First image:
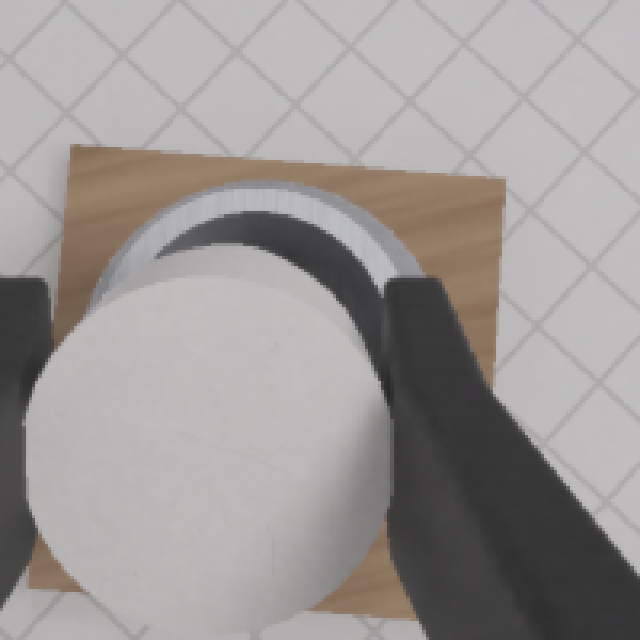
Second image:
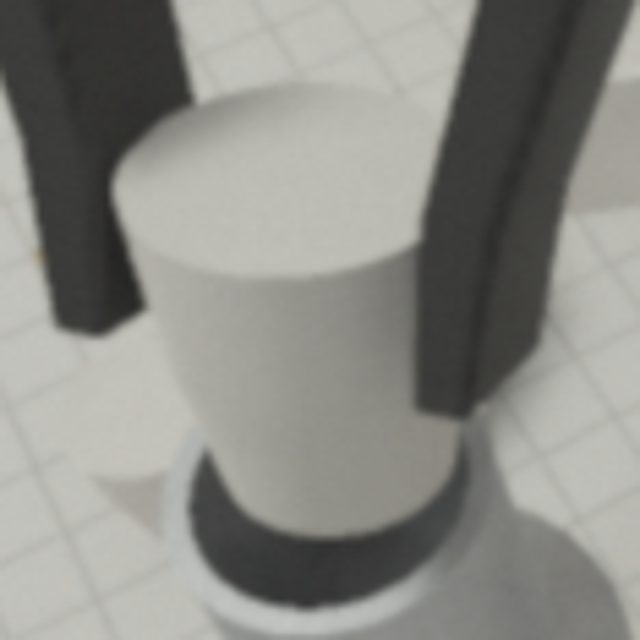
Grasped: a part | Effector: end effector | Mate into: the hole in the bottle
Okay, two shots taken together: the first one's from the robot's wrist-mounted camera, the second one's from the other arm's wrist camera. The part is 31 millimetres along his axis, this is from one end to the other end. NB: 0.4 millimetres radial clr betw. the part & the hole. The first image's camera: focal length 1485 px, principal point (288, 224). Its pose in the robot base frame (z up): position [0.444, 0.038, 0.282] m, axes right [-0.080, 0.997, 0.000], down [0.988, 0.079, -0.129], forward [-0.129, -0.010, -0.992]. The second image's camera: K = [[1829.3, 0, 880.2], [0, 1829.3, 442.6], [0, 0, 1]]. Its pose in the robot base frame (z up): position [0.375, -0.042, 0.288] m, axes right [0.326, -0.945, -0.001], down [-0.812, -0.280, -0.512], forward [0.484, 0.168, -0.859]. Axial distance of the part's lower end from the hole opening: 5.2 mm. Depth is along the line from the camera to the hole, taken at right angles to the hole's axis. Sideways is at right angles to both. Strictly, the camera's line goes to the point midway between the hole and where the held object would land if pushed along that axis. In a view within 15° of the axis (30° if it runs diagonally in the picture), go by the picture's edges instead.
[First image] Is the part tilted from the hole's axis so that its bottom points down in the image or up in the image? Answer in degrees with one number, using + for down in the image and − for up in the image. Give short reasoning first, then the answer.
Bottom at (228, 351)
30 mm back along its center line: (209, 454)
If it were straight, that would be at (212, 332)
The difference has a component of 121.3 px down in the image
At about 13.76 px/mm, that's 121.3 / 13.76 = 8.8 mm
Its upper end leans asin(8.8 / 30) = 17° that way, so its bottom points up in the image
So: -17
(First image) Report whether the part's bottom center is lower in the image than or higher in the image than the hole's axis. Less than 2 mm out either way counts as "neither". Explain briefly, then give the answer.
Bottom at (228, 351), hole at (255, 346)
Gap along the axis ≈ 5.2 mm
Pushed straight in, it lands at (230, 353)
Its miss has a component of 7.2 px down in the image
Scale that way ≈ 10.38 px/mm
Offset = 7.2 / 10.38 = 0.7 mm
So: neither
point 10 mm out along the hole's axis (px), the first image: (253, 341)
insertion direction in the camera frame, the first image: [0.00, 0.13, 0.99]
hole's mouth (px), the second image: (329, 485)
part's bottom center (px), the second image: (342, 456)
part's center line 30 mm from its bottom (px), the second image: (297, 185)
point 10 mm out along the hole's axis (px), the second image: (300, 430)
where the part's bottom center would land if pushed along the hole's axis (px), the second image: (355, 484)
